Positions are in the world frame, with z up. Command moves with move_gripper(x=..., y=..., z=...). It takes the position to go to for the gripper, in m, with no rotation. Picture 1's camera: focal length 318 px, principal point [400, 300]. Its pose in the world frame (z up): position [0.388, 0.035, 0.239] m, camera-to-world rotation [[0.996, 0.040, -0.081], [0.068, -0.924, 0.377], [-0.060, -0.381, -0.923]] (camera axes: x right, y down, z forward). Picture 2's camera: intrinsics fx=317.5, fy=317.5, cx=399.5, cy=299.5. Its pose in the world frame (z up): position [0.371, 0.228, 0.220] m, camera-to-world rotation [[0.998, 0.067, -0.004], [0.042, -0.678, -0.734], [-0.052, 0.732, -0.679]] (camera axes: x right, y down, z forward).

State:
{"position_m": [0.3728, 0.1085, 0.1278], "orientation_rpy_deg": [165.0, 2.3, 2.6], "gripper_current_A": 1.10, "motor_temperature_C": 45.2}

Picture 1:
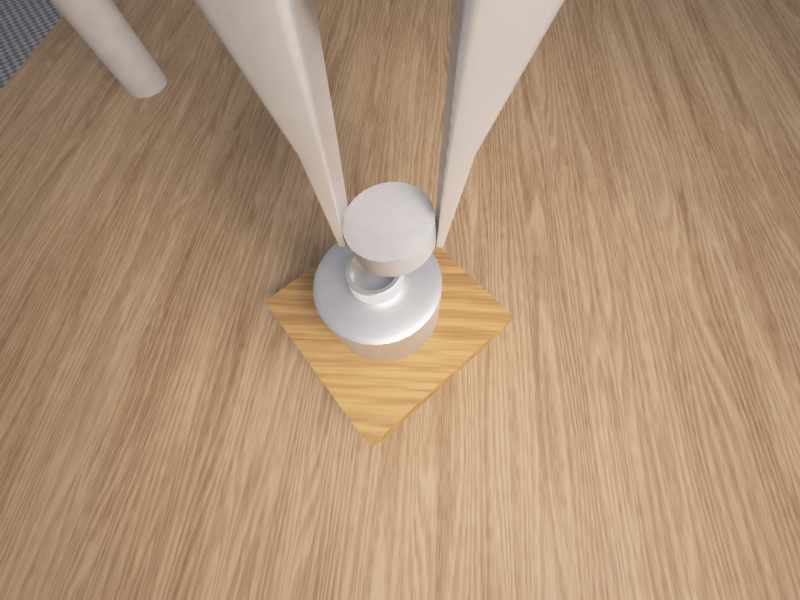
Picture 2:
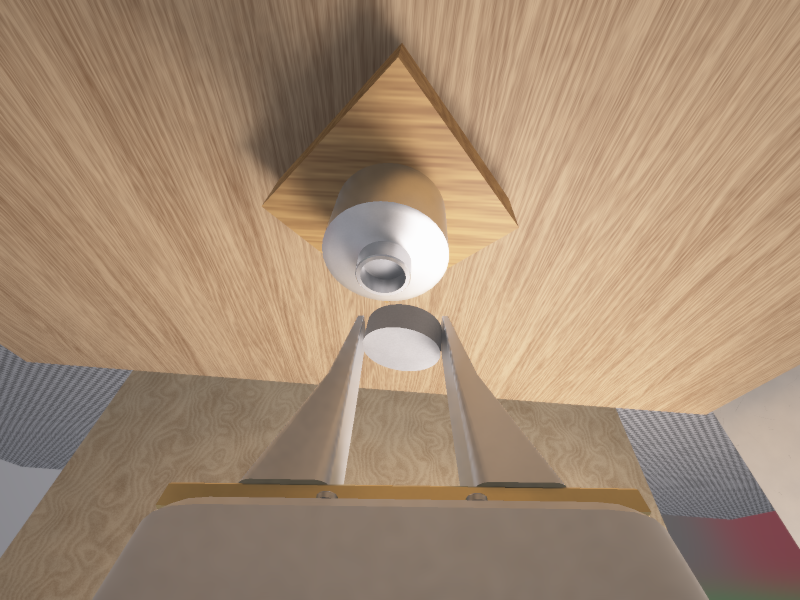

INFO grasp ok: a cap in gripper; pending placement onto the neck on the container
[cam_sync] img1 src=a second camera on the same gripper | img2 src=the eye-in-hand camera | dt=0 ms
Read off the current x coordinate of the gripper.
0.3728 m
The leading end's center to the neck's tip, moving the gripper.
move_gripper(x=0.3596, y=0.1109, z=0.0960)
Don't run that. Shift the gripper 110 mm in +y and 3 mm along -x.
move_gripper(x=0.3698, y=0.2185, z=0.1278)
